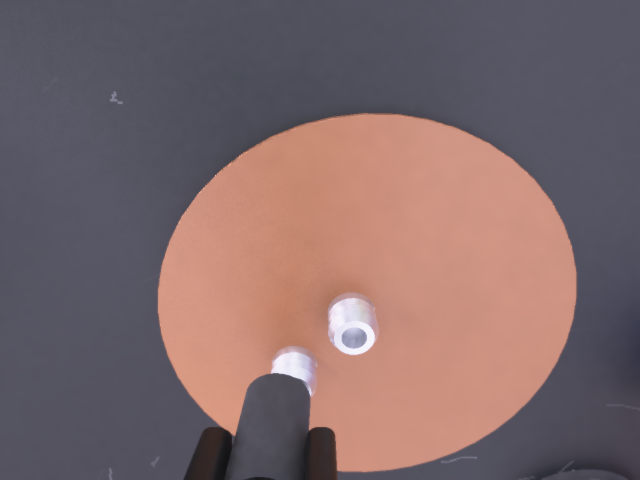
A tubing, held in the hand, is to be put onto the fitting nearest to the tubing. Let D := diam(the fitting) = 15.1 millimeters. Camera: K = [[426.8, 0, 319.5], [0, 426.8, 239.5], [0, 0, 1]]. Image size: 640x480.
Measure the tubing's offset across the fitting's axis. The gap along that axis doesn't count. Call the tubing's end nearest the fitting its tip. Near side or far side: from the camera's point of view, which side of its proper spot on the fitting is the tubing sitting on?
Near side

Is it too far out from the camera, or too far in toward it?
Too far in toward the camera, 1 mm.

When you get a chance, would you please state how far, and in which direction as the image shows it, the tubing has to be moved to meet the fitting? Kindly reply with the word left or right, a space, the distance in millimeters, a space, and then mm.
right 4 mm

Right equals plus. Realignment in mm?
4 mm
